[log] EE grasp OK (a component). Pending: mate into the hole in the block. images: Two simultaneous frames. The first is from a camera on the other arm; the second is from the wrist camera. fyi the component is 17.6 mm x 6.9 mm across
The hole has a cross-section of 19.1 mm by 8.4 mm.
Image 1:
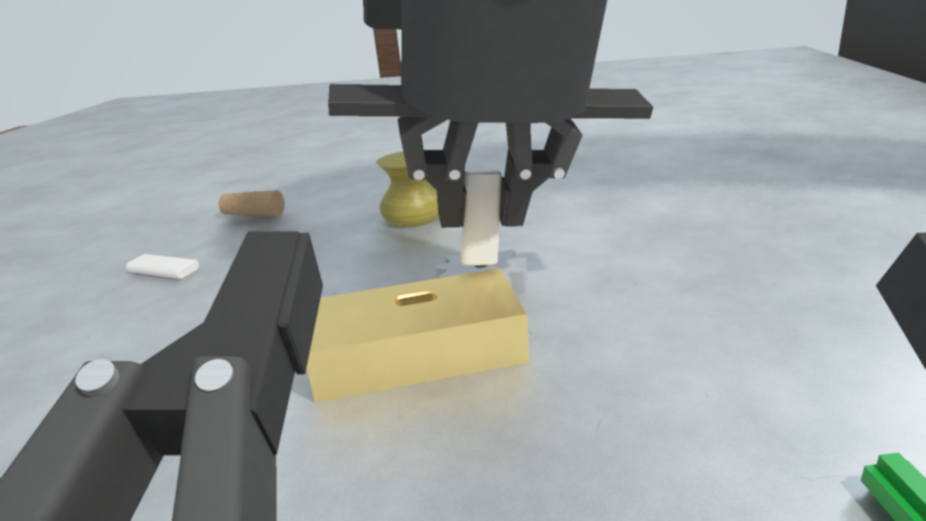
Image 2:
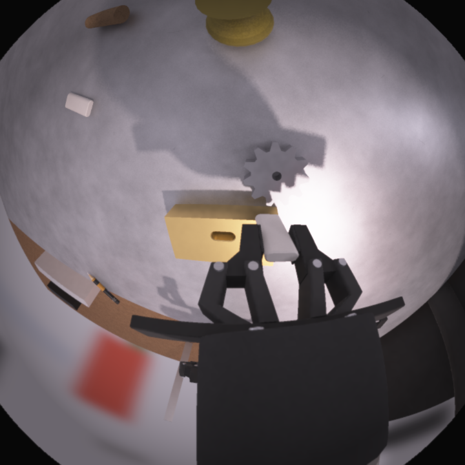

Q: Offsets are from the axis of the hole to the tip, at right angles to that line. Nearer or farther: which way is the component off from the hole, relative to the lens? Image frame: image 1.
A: Farther
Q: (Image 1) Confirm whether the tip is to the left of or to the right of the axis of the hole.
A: Right
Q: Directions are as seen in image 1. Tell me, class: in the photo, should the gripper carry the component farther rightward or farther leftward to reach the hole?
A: It should carry it farther leftward.
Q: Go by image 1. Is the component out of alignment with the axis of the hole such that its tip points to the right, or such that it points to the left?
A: Left
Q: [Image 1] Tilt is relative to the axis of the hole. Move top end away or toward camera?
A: toward
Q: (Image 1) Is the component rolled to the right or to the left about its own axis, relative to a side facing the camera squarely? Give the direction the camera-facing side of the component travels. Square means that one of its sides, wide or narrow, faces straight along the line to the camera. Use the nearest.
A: Right
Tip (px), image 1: x=479, y=263
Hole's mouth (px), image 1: x=415, y=298
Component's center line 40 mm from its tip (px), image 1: x=482, y=179
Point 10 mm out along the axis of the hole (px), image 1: x=412, y=278
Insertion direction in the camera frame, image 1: [0.09, 0.90, 0.43]
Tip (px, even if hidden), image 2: x=267, y=218
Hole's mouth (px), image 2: x=222, y=236
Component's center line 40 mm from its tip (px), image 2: x=280, y=252
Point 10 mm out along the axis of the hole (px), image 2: x=220, y=244
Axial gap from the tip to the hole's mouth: 2 mm
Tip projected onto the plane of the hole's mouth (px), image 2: x=267, y=216
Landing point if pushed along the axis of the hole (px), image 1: x=479, y=267
